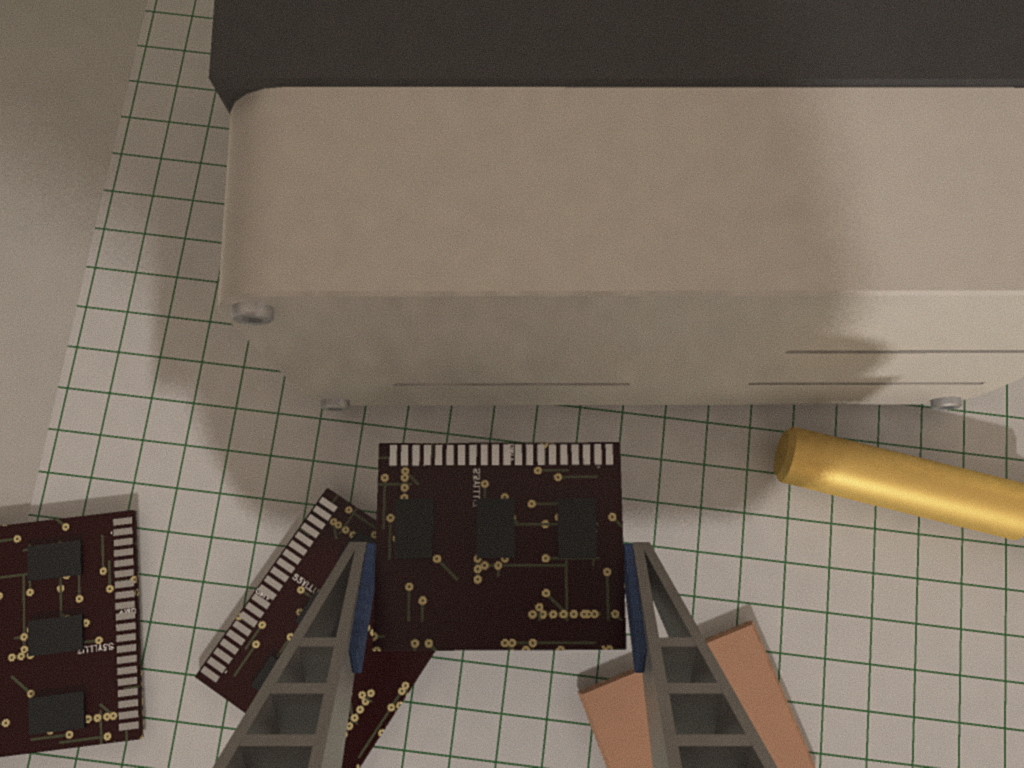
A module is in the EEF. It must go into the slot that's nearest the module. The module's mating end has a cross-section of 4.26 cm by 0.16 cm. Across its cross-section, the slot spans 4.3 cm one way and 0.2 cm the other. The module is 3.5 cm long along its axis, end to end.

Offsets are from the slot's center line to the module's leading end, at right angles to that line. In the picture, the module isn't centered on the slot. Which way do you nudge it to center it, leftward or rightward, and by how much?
Rightward, 2 mm
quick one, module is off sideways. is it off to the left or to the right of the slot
to the left
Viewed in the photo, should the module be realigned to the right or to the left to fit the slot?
Right
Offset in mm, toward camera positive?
2 mm
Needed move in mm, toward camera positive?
-2 mm
